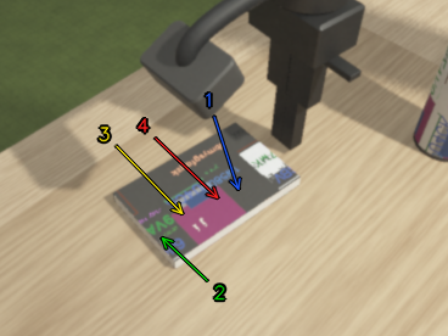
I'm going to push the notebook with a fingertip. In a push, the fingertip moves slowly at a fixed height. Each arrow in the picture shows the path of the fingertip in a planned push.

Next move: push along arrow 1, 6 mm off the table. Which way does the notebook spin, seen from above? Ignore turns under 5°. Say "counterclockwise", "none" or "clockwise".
clockwise
